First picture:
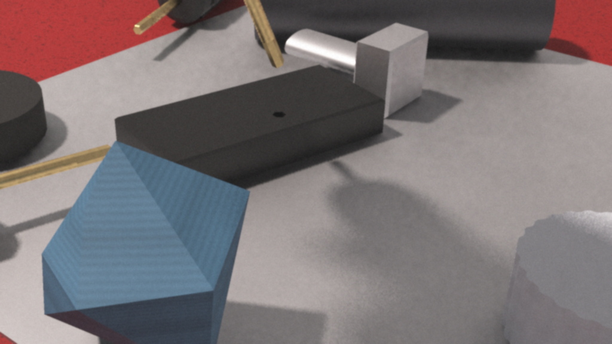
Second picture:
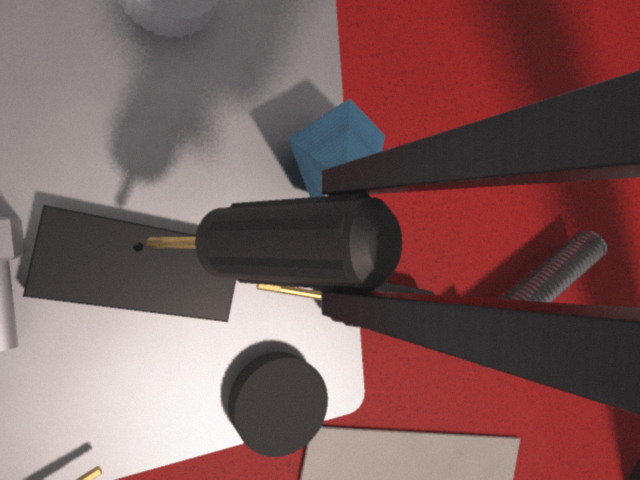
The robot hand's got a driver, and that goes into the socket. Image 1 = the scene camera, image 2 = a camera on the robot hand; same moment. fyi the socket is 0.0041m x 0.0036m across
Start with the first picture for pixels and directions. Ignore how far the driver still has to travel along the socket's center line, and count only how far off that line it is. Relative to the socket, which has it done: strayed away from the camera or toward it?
toward

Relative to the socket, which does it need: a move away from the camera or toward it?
away

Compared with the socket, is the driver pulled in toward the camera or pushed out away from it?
Pulled in

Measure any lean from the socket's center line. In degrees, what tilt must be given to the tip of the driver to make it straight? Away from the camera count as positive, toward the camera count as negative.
-22°

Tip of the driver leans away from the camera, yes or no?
Yes

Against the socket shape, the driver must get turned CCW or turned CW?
CW

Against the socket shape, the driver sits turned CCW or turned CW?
CCW

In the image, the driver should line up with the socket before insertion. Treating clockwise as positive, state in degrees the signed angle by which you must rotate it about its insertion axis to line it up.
+11°

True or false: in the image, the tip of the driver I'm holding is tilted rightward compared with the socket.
True

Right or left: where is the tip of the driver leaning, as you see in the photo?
right
